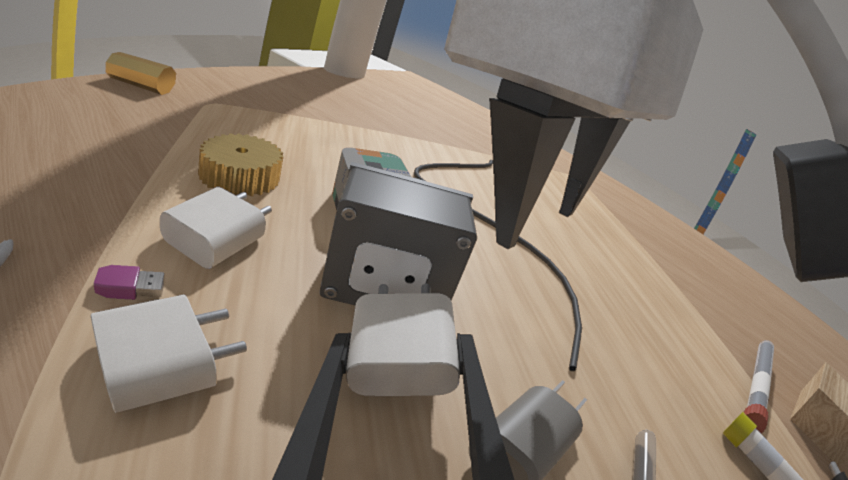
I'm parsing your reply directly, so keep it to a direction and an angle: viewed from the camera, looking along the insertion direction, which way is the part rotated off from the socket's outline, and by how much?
counterclockwise 16°
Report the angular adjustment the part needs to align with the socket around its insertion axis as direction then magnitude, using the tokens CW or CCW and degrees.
CW 16
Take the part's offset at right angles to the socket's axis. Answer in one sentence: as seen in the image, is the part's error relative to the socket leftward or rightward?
Its error is rightward.
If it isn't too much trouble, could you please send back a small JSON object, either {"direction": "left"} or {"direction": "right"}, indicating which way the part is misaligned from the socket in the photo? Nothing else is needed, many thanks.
{"direction": "right"}
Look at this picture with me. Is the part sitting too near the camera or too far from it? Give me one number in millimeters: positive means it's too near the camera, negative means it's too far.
-4.4 mm
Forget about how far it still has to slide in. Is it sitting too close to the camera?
No
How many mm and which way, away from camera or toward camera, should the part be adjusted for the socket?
4.4 mm toward the camera.
